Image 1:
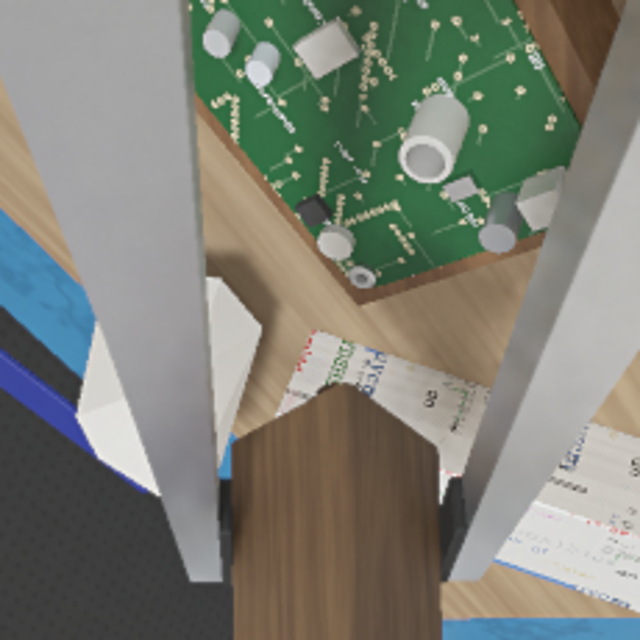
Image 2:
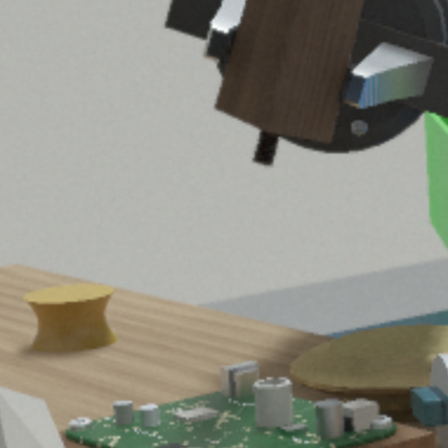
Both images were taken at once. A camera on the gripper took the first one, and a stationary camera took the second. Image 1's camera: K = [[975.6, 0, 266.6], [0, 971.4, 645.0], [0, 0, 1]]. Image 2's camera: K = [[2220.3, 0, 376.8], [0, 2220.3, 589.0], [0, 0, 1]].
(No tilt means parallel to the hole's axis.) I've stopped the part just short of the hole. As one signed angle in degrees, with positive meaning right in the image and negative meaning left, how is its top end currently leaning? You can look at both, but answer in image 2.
19°
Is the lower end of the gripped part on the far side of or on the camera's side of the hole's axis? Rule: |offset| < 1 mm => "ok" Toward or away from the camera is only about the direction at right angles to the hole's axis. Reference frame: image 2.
far side
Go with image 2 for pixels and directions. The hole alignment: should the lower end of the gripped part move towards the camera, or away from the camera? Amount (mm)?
5.4 mm towards
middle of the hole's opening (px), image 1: [425, 161]
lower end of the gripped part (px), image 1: [333, 393]
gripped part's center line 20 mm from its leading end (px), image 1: [335, 504]
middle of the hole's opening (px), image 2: [272, 382]
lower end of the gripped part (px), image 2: [262, 163]
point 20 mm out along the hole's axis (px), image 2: [266, 308]
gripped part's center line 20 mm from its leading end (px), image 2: [282, 88]
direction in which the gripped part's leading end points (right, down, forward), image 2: [-0.27, 0.91, 0.30]
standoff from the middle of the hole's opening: 57.0 mm
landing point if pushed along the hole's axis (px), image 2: [278, 377]
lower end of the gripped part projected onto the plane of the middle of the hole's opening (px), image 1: [436, 137]
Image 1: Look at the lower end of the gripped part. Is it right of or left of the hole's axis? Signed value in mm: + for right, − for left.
0.3
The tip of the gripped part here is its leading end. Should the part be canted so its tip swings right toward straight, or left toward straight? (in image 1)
Right
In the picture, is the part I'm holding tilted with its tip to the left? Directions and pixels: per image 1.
Yes
